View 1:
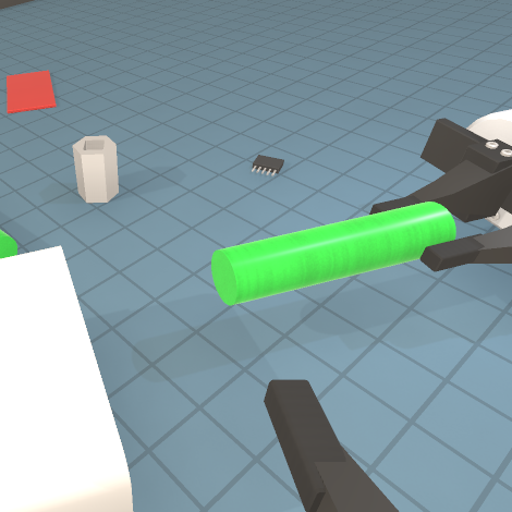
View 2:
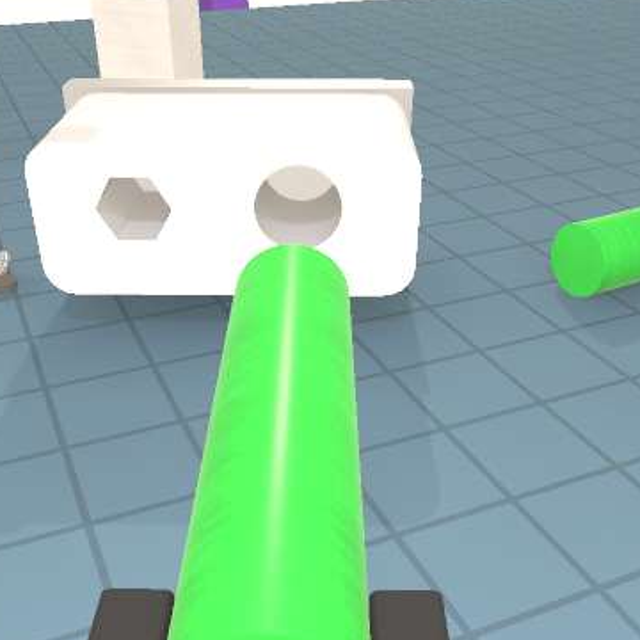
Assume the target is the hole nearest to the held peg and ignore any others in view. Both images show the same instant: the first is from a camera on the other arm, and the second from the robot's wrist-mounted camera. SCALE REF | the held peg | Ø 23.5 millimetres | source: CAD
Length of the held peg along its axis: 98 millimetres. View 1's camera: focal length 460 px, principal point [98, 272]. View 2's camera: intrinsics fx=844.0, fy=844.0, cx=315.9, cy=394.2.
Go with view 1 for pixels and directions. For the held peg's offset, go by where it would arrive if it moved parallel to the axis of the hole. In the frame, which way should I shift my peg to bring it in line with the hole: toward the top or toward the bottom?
bottom

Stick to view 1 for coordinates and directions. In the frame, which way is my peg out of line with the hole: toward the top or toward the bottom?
top

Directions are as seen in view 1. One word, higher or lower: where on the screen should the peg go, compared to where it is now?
lower

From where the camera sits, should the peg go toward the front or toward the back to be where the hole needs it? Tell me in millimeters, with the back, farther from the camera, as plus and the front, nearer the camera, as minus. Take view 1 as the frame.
+3 mm

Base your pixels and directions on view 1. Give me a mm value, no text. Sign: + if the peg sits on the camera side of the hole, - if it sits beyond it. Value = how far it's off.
3

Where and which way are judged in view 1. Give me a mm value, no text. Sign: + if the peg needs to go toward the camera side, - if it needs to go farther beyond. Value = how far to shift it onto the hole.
-3
